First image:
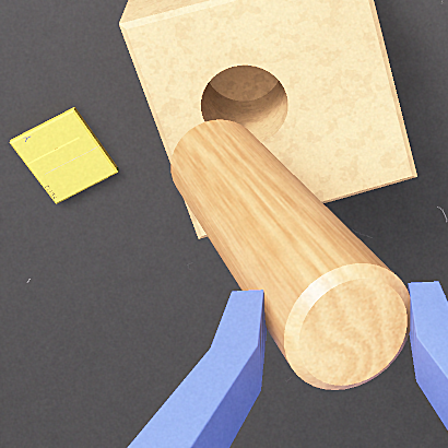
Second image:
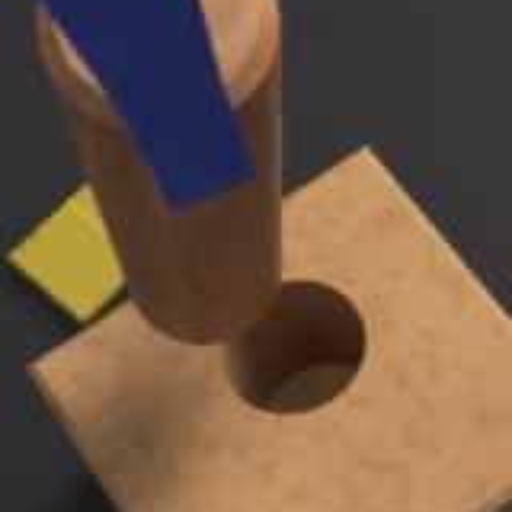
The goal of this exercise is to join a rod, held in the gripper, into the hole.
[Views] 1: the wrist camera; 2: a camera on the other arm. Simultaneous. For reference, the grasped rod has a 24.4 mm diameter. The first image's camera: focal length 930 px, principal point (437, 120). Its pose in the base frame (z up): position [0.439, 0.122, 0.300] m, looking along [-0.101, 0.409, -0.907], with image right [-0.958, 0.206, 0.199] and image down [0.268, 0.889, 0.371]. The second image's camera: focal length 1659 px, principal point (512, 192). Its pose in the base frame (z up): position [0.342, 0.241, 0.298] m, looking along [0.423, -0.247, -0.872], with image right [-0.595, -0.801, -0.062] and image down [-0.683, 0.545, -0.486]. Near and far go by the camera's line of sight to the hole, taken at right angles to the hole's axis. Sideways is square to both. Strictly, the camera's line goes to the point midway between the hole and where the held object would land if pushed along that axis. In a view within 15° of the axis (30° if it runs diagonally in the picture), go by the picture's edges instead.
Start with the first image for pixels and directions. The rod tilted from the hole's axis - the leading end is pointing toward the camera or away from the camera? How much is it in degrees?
away, 7°

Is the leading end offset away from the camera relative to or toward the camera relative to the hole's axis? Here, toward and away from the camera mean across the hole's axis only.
away

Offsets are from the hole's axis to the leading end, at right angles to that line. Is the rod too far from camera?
Yes

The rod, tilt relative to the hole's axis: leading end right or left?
left

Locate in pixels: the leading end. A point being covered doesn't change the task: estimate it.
(215, 161)

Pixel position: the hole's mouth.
(244, 105)

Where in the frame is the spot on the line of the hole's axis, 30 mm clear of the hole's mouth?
(246, 147)

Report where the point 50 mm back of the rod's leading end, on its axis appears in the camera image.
(268, 226)

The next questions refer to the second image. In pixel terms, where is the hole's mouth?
(293, 345)

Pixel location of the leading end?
(205, 272)

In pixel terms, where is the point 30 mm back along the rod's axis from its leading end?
(195, 218)

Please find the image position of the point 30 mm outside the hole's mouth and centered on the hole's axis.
(258, 265)

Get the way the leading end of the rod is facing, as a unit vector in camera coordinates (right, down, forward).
[-0.13, 0.30, 0.94]

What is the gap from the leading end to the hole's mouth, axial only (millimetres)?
19.0 mm

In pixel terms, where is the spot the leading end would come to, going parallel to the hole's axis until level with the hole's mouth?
(230, 322)

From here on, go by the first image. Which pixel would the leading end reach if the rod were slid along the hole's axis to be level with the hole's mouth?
(216, 134)

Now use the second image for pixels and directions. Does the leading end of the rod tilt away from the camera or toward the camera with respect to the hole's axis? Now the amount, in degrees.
away, 15°
